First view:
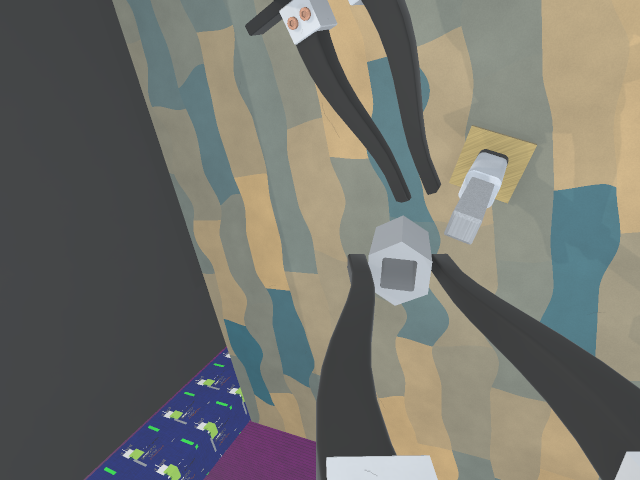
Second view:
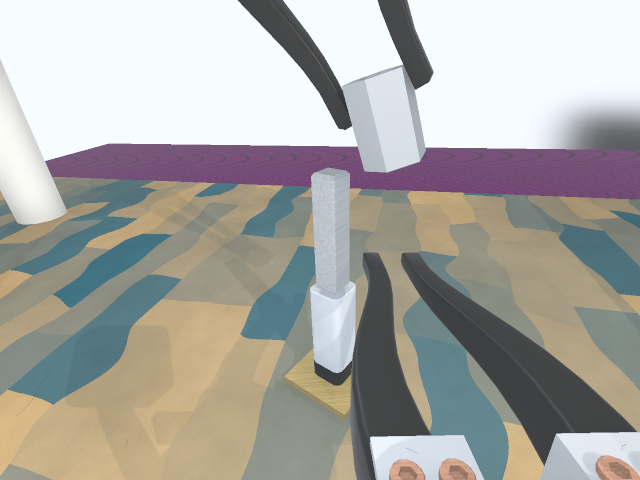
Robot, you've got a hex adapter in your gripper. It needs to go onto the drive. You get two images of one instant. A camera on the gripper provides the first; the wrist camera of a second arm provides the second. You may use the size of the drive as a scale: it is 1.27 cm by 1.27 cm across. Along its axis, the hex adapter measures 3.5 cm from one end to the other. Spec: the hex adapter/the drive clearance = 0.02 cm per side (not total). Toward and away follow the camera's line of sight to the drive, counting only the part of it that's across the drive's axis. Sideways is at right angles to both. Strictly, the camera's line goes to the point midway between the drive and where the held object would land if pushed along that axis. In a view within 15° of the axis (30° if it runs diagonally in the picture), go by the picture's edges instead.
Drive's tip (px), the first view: (461, 229)
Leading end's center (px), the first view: (400, 243)
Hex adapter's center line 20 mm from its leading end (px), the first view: (399, 259)
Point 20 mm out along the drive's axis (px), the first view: (453, 247)
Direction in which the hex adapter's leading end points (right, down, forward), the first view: [0.22, -0.34, 0.91]
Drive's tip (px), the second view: (330, 171)
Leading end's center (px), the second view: (395, 161)
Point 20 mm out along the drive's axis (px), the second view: (329, 123)
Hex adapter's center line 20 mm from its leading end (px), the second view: (384, 114)
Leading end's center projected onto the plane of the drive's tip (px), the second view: (394, 169)
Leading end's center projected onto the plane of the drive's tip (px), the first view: (402, 240)
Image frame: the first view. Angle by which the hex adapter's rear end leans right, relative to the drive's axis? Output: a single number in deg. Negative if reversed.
12
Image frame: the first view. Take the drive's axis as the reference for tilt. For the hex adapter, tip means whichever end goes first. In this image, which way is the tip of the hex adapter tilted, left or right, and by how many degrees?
Left, 12 degrees
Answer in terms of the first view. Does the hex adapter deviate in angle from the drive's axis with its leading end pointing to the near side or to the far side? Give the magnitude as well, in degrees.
11° to the far side
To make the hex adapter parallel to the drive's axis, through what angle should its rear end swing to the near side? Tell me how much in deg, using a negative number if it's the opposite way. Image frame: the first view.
-11
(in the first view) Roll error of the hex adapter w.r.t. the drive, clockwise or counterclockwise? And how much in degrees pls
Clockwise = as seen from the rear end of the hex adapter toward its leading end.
13° counterclockwise
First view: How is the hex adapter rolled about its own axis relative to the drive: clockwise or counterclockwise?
Counterclockwise
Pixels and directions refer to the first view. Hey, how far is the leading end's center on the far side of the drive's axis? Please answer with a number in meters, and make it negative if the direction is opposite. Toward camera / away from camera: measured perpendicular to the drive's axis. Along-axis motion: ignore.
0.019
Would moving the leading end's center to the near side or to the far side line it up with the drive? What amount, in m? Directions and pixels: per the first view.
0.019 m to the near side
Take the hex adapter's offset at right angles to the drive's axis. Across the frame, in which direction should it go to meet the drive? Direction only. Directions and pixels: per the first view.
right
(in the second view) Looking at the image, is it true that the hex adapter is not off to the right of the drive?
No
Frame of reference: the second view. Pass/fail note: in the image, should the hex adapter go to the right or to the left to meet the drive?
To the left
